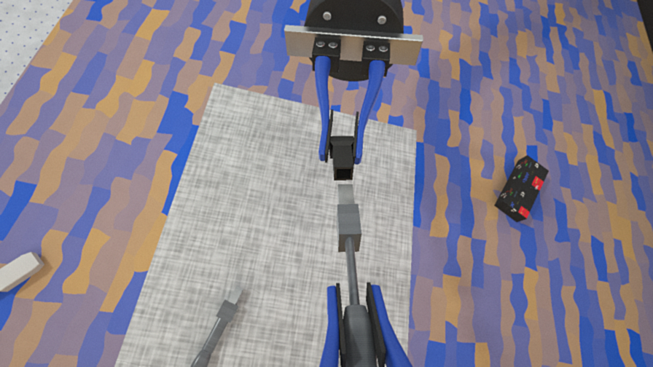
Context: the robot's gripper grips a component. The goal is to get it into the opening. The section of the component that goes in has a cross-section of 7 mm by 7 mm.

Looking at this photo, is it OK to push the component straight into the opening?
Yes. It's lined up and straight, so guide it straight in.
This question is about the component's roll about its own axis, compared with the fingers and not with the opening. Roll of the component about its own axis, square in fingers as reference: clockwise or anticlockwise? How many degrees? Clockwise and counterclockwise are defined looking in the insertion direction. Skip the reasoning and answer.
0°
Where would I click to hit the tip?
(344, 188)
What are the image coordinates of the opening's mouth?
(343, 173)
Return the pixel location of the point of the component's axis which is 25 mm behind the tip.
(348, 232)
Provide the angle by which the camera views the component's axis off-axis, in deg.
49
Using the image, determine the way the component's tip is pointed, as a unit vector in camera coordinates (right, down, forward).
[-0.03, -0.74, 0.67]
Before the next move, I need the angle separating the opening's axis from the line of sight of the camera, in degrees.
46
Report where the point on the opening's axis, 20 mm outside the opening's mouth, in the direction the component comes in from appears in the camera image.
(346, 205)
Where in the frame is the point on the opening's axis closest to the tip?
(344, 188)
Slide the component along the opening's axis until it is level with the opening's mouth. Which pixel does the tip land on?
(343, 173)
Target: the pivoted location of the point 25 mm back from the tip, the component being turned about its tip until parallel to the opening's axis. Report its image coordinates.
(348, 232)
